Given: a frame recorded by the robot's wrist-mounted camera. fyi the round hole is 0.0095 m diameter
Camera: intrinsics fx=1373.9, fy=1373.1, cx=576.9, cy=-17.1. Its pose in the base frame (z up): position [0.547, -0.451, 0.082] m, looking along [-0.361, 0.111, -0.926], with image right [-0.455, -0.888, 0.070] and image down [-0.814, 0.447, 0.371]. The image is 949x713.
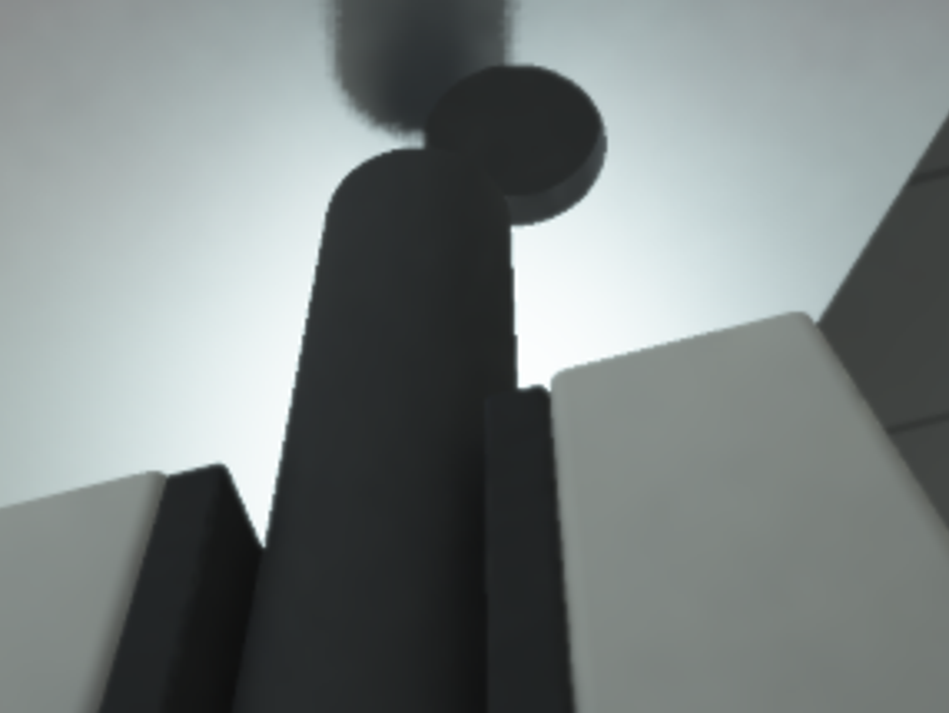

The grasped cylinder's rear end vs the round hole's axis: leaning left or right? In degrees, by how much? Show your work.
Tip at (418, 228)
20 mm back along its center line: (396, 545)
If it were straight, that would be at (396, 545)
The difference has a component of 0.0 px right
At about 29.8 px/mm, that's 0.0 / 29.8 = 0.0 mm
Its rear end leans asin(0.0 / 20) = 0° that way
=> 0 degrees

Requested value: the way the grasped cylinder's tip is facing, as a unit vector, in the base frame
[0.00, 0.00, -1.00]

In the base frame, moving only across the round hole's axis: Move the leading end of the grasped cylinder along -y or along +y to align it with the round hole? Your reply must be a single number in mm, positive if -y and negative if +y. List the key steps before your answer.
Move right ≈ 4.7 mm, along [-0.49, -0.87, 0.00]
Move farther from the camera ≈ -1.0 mm, along [-0.87, 0.49, 0.00]
y: 4.7 × -0.87 + -1.0 × 0.49 = -4.6 mm
=> +4.6

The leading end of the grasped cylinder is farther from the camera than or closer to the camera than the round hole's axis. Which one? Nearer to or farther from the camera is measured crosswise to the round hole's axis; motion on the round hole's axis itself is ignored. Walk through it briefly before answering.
Tip at (418, 228), round hole at (514, 147)
Gap along the axis ≈ 6.2 mm
Pushed straight in, it lands at (422, 164)
Its miss has a component of 16.6 px farther from the camera
Scale that way ≈ 17.14 px/mm
Offset = 16.6 / 17.14 = 1.0 mm
=> Farther

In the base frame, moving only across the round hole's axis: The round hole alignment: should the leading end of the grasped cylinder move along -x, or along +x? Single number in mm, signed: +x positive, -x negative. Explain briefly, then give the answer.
Move right ≈ 4.7 mm, along [-0.49, -0.87, 0.00]
Move farther from the camera ≈ -1.0 mm, along [-0.87, 0.49, 0.00]
x: 4.7 × -0.49 + -1.0 × -0.87 = -1.4 mm
=> -1.4

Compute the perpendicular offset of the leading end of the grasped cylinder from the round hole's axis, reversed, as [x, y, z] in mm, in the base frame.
[-1.4, -4.6, 0.0]

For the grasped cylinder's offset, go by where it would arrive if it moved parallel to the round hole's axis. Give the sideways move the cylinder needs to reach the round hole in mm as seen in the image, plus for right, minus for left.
+4.7 mm

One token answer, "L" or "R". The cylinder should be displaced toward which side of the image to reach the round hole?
R

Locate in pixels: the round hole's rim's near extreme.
(516, 63)

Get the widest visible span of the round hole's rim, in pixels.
184

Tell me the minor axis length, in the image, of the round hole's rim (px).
162

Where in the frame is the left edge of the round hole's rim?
(422, 147)

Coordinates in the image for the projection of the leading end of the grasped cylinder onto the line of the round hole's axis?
(518, 210)
